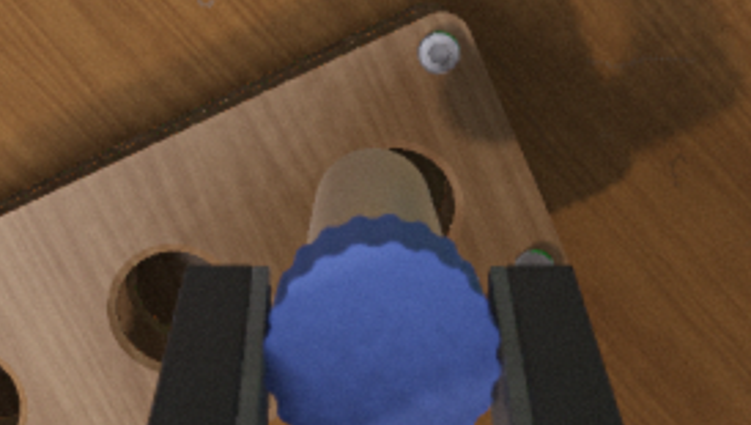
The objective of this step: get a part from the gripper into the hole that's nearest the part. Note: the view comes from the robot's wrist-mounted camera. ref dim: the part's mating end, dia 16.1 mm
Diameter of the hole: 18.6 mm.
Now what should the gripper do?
Move the part 4 mm right and 4 mm down in the image. Then slide it straight in.

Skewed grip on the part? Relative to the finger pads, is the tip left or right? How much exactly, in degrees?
Right, 1°

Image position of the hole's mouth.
(395, 209)

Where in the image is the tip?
(372, 204)

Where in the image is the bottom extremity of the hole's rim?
(395, 267)

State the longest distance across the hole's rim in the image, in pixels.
120 px

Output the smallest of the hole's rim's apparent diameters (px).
118 px

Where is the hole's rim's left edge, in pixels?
(335, 209)

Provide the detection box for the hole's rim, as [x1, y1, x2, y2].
[335, 149, 455, 267]

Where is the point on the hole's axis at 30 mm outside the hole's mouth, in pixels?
(403, 250)

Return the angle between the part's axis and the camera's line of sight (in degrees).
9°

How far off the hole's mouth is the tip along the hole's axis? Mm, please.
Hard to tell when looking along the axis: roughly 5 to 28 mm. A side view would help.

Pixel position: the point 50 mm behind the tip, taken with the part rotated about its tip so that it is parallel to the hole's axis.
(381, 289)

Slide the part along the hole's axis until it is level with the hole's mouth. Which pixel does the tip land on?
(370, 181)
